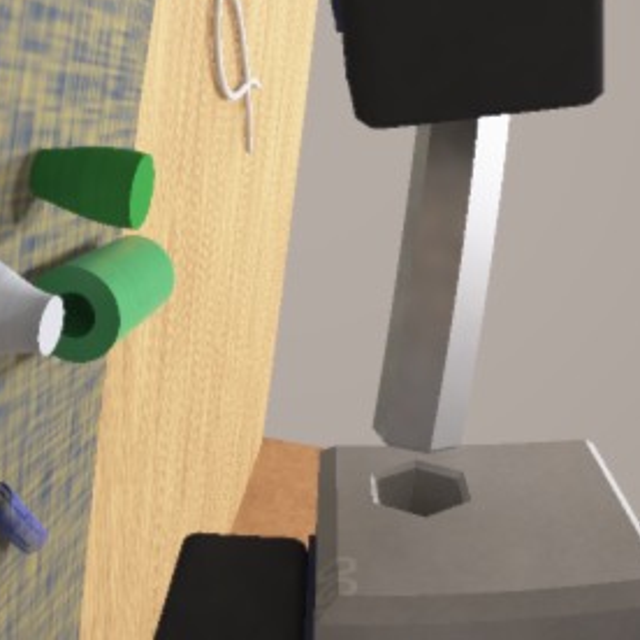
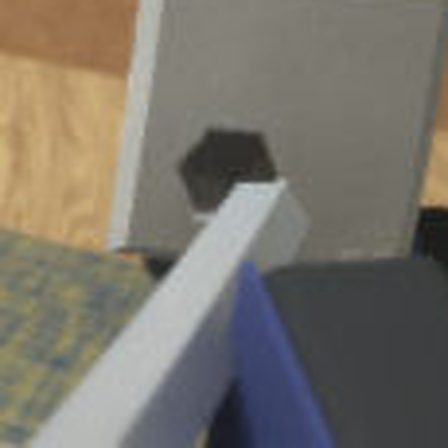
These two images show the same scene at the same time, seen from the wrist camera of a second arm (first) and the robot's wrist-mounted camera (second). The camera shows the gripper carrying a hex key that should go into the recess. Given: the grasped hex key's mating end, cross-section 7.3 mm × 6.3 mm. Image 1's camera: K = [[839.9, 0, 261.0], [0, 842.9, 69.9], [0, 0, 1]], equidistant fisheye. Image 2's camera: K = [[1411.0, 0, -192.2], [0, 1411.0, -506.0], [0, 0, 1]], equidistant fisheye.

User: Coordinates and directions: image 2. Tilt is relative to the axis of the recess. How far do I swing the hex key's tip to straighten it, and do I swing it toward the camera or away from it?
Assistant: 10°, toward the camera
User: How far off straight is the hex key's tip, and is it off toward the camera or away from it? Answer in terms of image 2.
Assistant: 10°, away from the camera
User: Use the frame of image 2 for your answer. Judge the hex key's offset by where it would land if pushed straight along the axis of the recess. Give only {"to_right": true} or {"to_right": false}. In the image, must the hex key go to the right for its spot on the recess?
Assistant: {"to_right": false}
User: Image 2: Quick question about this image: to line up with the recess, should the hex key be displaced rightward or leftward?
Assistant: It should be displaced leftward.
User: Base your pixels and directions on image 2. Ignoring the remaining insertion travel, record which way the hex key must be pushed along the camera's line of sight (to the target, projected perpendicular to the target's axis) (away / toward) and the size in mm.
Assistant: Toward, 1.8 mm
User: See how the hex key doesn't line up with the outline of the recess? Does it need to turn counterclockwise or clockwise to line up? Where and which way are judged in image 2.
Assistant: clockwise
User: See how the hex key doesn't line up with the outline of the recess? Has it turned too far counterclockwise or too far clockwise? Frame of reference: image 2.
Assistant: counterclockwise
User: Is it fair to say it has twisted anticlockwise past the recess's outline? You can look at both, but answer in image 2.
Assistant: Yes
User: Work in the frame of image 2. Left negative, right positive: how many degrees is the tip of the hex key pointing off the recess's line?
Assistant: 11°
